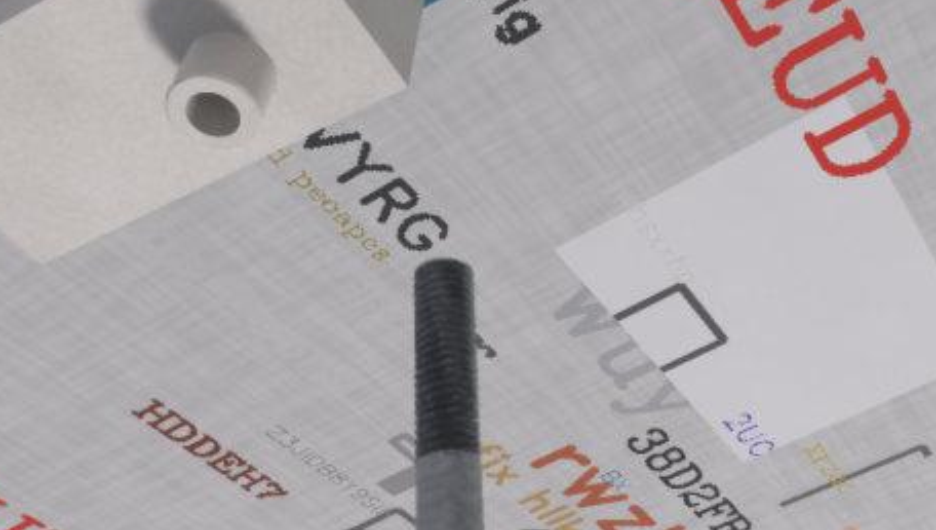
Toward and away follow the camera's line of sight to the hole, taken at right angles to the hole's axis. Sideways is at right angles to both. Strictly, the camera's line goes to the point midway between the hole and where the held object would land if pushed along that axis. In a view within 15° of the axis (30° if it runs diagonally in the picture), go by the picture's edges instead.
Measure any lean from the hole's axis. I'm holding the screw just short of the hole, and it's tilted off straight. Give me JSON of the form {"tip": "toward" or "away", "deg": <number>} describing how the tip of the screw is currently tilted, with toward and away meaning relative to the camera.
{"tip": "toward", "deg": 15}
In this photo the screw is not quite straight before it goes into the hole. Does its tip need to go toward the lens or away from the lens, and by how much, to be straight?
Away from the lens, 15°
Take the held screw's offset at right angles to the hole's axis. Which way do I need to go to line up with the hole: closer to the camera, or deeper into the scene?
Deeper into the scene.
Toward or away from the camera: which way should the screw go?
Away from the camera
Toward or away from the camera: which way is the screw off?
Toward the camera
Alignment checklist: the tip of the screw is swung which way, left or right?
left
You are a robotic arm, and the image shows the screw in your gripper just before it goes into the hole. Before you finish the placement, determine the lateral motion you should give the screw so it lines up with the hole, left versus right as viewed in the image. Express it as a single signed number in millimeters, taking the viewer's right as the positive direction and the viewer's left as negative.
-27.2 mm
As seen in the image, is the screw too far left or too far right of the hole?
Too far right
